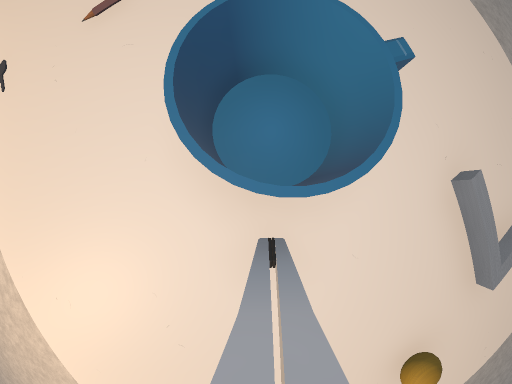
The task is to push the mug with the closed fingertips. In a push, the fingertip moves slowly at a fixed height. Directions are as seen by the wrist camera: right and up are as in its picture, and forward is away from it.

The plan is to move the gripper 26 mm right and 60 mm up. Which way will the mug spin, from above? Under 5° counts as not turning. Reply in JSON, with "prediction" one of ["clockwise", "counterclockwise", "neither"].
{"prediction": "counterclockwise"}
